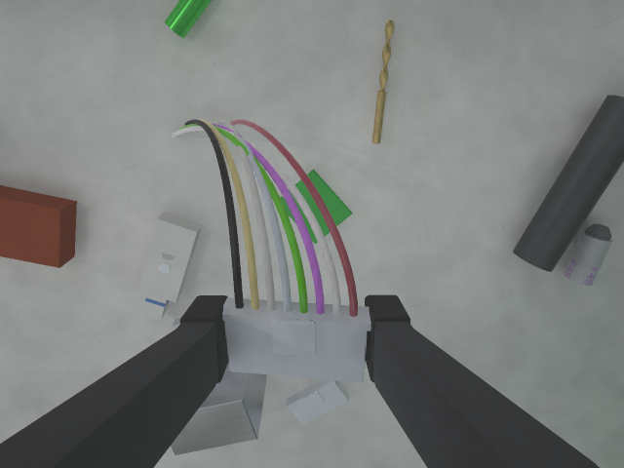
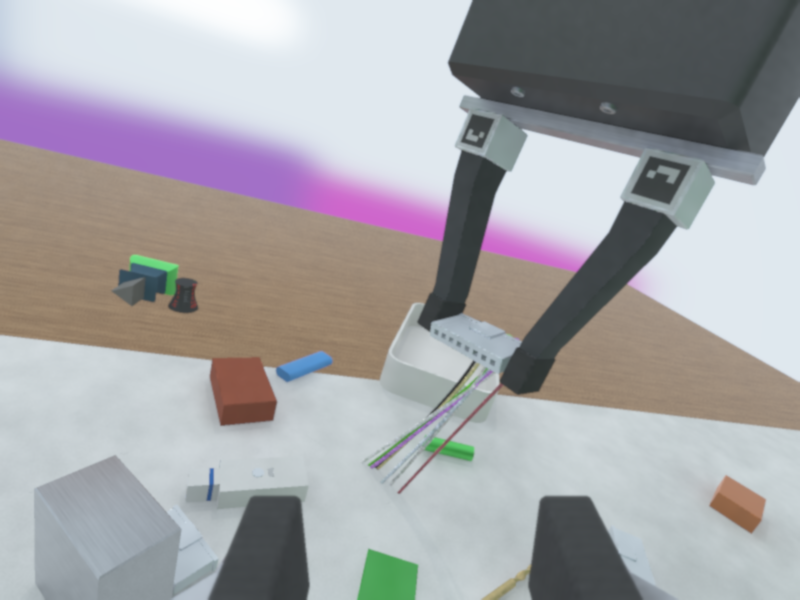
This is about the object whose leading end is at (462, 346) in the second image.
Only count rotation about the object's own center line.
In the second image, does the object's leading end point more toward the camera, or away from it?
toward
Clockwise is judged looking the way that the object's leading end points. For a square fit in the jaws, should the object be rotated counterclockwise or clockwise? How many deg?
7 degrees counterclockwise
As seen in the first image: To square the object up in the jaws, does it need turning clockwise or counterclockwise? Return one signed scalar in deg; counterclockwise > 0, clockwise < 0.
7
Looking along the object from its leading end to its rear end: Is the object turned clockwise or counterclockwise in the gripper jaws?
counterclockwise
